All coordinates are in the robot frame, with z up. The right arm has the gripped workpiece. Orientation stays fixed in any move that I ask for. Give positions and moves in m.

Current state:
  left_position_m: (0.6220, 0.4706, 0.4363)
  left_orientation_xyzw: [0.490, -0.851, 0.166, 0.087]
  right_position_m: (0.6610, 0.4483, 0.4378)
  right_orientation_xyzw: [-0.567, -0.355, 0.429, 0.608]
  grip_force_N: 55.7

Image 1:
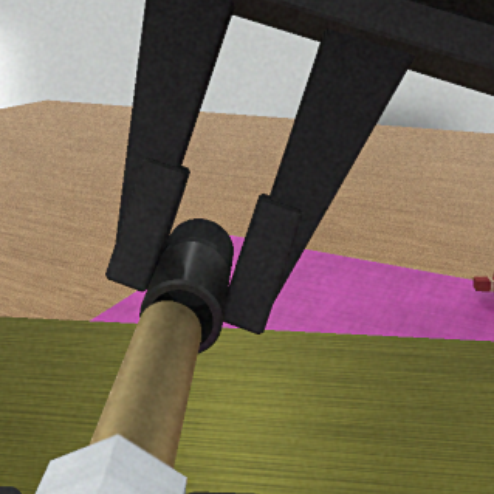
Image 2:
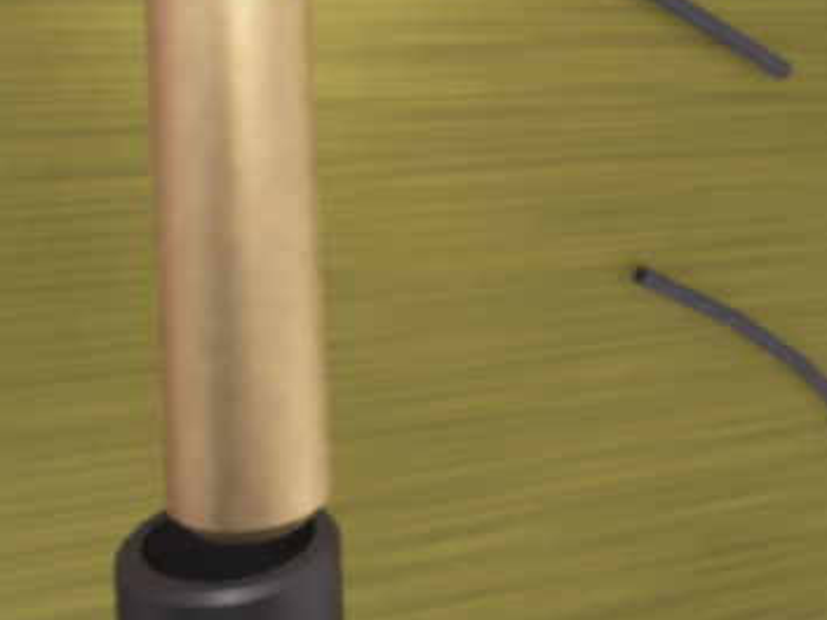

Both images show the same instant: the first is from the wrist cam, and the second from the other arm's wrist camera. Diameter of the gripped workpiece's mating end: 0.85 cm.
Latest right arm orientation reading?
[-0.567, -0.355, 0.429, 0.608]
